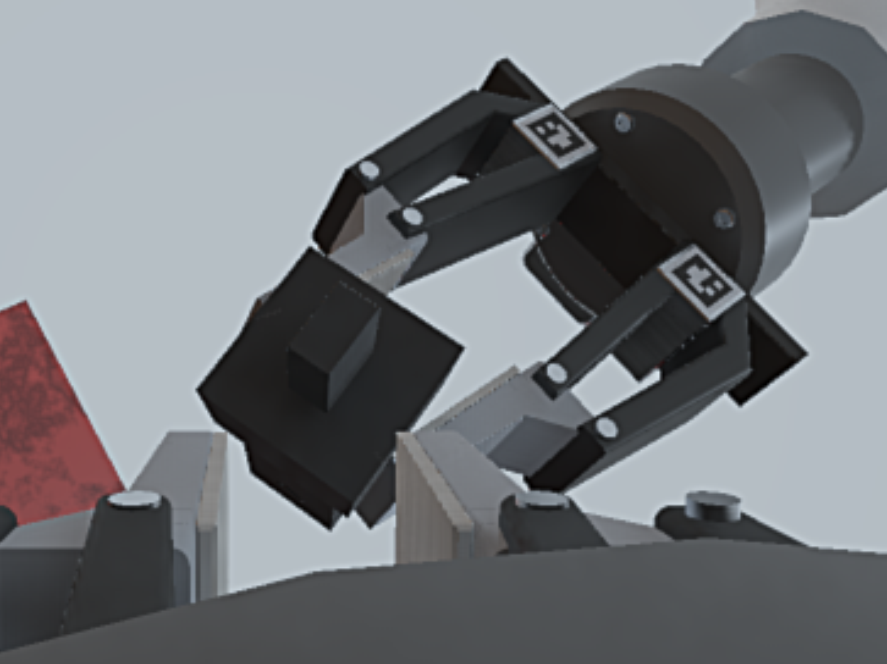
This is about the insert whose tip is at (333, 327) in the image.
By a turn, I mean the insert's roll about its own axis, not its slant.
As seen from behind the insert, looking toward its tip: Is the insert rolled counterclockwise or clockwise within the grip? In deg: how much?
Clockwise, 16°
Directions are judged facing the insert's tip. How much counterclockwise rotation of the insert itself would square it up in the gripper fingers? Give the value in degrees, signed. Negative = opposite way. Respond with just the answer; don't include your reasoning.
-16
